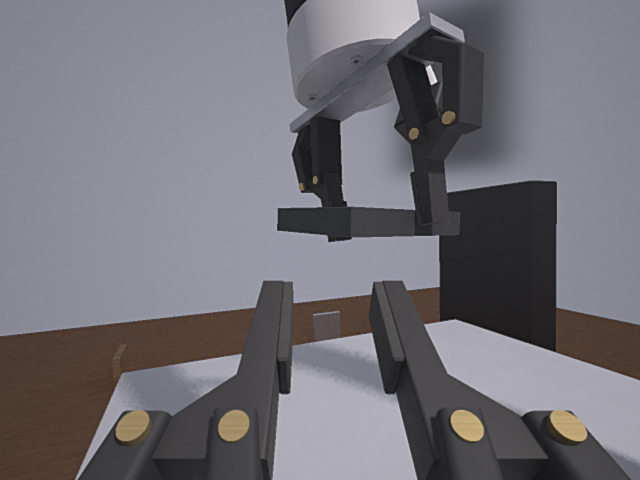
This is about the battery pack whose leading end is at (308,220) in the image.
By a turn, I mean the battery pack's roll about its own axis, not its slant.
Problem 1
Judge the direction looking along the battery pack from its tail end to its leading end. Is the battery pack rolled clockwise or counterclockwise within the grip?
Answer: Counterclockwise
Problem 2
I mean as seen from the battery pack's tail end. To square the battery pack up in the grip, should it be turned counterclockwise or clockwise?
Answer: Clockwise
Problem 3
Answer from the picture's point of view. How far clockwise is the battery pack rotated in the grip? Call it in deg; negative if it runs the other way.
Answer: 11
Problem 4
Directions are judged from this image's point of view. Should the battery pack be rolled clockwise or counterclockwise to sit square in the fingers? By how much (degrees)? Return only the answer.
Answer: 11° counterclockwise
